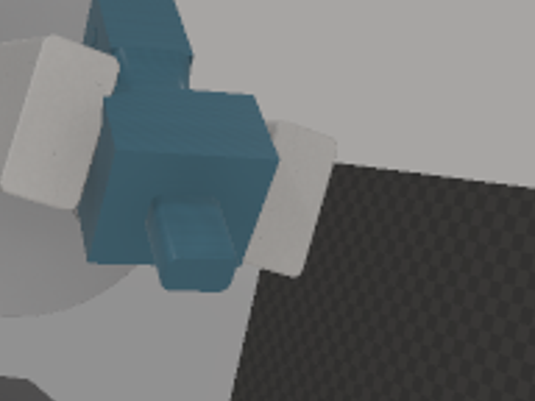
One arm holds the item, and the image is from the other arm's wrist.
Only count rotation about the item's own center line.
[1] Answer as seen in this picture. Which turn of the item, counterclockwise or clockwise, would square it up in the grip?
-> Clockwise
